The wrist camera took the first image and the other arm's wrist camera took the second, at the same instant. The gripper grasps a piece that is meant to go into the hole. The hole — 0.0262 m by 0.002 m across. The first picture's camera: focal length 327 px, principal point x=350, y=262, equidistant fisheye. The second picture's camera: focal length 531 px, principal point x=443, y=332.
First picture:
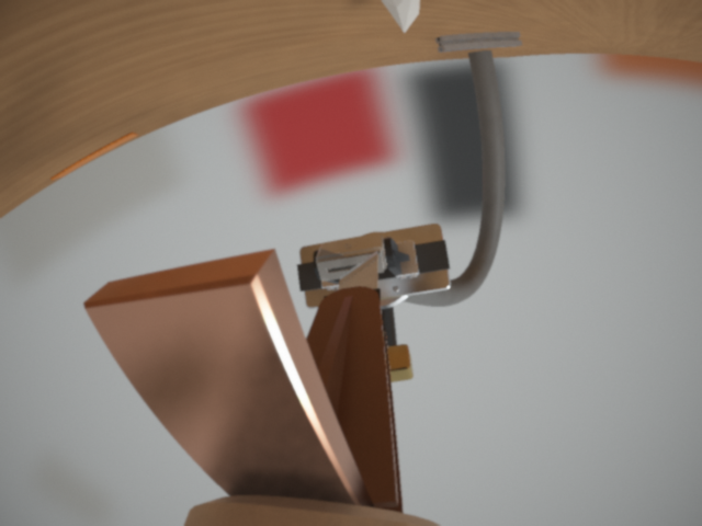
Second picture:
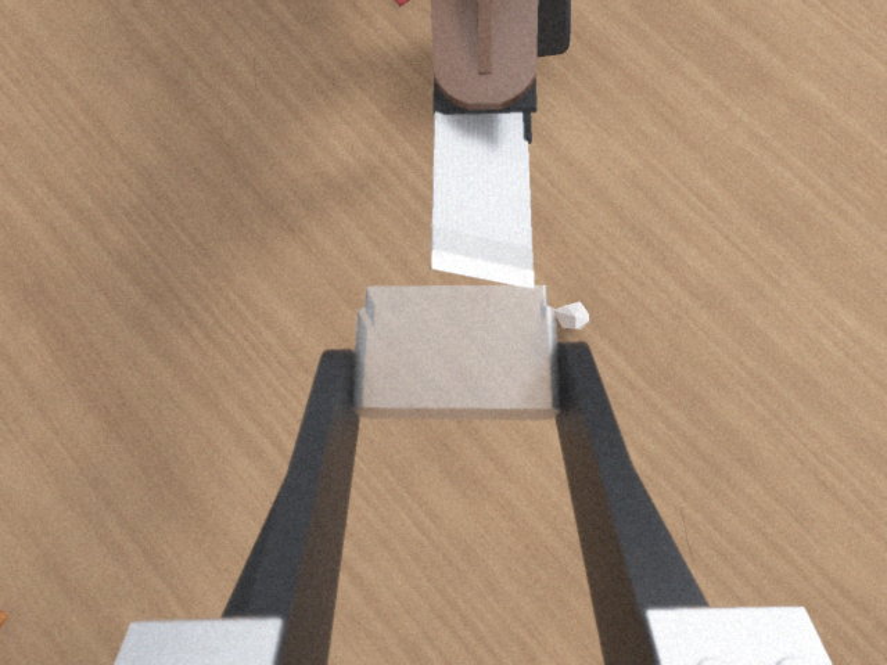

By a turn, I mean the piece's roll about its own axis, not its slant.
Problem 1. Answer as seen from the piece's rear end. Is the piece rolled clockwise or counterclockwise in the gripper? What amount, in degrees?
counterclockwise, 28°

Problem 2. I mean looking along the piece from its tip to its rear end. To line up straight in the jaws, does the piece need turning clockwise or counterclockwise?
counterclockwise

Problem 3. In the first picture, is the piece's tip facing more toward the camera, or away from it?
away

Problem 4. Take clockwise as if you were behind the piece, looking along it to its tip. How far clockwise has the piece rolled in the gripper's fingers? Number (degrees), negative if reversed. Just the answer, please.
-28

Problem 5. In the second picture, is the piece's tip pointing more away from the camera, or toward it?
toward

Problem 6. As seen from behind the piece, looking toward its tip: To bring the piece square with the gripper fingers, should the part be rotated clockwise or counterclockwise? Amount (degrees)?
clockwise, 28°
